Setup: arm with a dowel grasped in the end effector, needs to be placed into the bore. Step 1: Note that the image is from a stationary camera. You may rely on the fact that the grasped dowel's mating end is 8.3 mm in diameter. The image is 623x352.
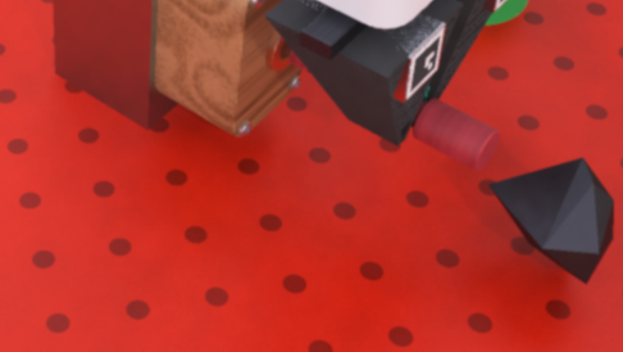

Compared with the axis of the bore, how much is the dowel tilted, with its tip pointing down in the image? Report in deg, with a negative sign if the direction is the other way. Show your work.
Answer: Tip at (296, 51)
50 mm back along its center line: (436, 124)
If it were straight, that would be at (437, 127)
The difference has a component of 2.4 px up in the image
At about 3.4 px/mm, that's 2.4 / 3.4 = 0.7 mm
Its rear end leans asin(0.7 / 50) = 1° that way, so its tip points down in the image
=> 1

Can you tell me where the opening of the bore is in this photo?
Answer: (290, 44)

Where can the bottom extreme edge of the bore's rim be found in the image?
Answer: (281, 60)

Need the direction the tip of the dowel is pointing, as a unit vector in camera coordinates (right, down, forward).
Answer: [-0.72, -0.43, 0.54]

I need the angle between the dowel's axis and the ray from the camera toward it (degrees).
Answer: 67 degrees

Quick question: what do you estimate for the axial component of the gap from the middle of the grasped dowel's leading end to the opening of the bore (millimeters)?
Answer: 3.4 mm

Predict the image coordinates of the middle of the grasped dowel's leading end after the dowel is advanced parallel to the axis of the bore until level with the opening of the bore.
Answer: (287, 46)
